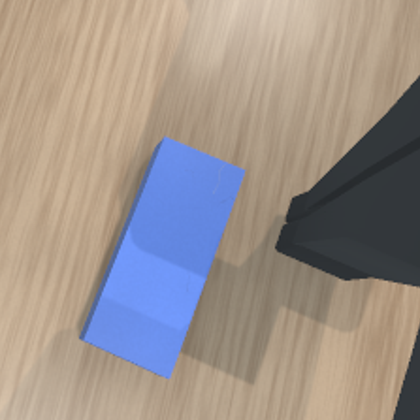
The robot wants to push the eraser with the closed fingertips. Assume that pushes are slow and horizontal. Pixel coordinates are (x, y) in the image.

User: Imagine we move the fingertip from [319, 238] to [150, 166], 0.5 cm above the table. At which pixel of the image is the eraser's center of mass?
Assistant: [161, 254]

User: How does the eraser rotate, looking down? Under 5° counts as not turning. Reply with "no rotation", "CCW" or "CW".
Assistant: CCW
